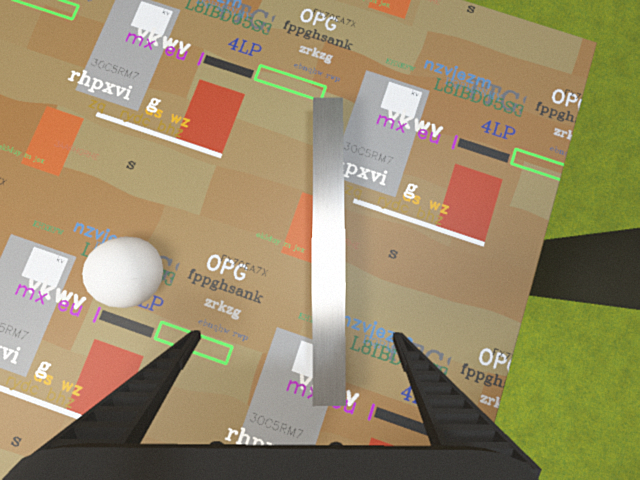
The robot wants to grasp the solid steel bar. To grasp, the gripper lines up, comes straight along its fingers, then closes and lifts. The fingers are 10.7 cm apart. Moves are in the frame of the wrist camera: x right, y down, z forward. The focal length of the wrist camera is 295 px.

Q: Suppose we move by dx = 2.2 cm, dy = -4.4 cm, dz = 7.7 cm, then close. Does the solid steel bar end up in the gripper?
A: Yes

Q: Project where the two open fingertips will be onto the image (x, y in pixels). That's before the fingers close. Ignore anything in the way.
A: (265, 249) and (396, 251)

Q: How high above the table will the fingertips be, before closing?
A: 1.0 cm

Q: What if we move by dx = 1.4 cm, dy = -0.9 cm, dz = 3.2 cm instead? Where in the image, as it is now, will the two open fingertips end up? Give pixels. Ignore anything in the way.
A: (242, 305) and (402, 307)

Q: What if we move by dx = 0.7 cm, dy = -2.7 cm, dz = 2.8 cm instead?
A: (228, 279) and (392, 280)

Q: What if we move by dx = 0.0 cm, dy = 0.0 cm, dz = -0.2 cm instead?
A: (200, 334) and (393, 336)

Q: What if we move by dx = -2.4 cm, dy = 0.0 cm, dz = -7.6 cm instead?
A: (20, 414) and (376, 417)

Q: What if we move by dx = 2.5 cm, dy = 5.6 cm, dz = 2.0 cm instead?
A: (254, 412) and (424, 413)

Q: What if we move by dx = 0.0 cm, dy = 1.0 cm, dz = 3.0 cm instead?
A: (219, 334) and (381, 335)

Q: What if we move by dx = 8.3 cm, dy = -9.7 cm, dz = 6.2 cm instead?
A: (341, 181) and (480, 183)

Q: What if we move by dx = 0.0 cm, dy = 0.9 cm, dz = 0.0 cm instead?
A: (201, 350) and (392, 351)
